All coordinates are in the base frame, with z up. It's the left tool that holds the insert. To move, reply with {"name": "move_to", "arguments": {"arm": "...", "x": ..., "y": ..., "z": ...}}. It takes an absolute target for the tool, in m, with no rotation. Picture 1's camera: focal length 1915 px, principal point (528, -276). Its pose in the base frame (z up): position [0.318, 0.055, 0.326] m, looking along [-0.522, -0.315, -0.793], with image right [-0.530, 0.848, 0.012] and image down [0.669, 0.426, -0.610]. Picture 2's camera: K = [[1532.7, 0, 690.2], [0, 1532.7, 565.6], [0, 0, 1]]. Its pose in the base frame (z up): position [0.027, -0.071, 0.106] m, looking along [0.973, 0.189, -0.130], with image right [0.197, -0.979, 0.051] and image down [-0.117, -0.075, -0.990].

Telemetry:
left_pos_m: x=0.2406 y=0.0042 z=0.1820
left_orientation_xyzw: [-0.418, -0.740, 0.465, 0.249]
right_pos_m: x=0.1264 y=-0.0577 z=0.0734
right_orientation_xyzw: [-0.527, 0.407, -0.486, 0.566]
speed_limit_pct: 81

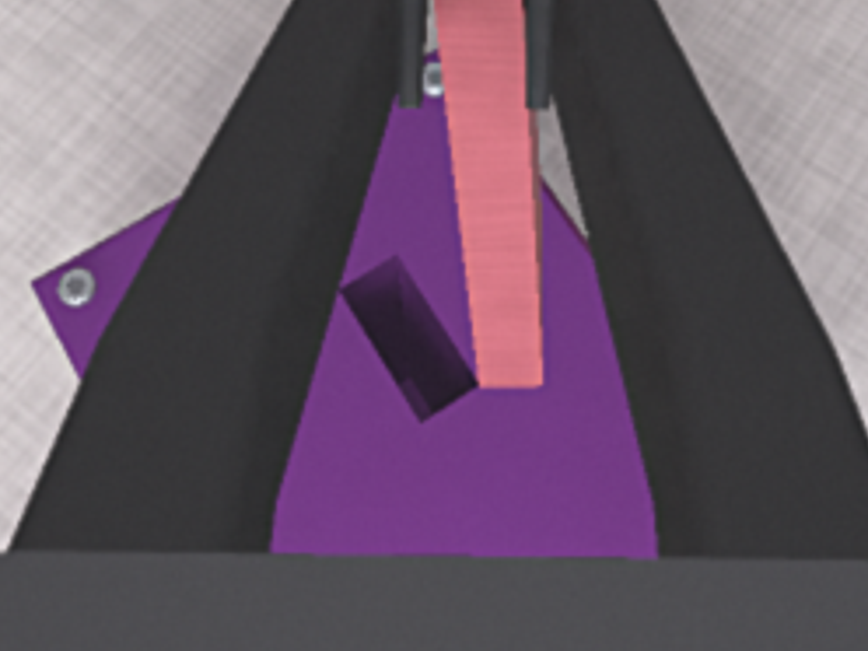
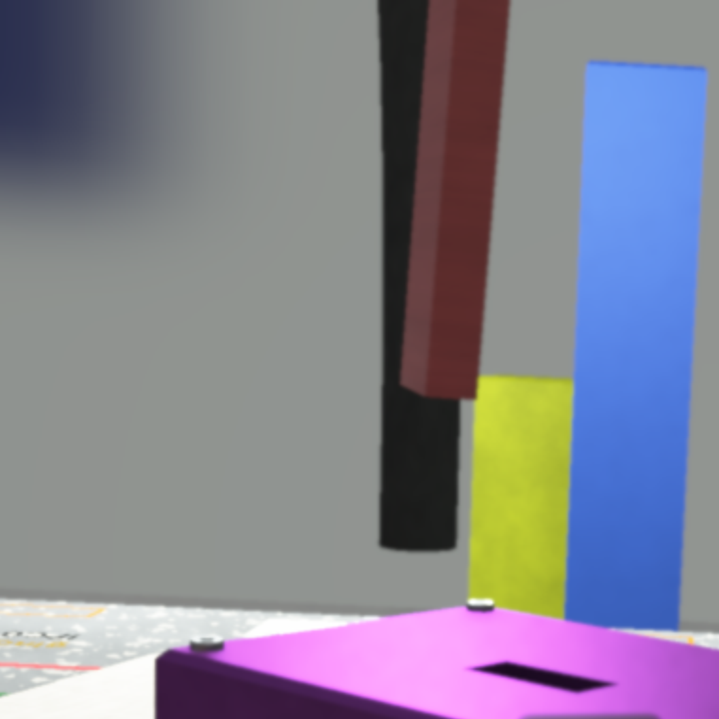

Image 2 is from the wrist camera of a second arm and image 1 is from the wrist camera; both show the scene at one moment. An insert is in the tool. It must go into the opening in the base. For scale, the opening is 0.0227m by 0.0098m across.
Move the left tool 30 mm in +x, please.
{"name": "move_to", "arguments": {"arm": "left", "x": 0.2706, "y": 0.0042, "z": 0.1820}}
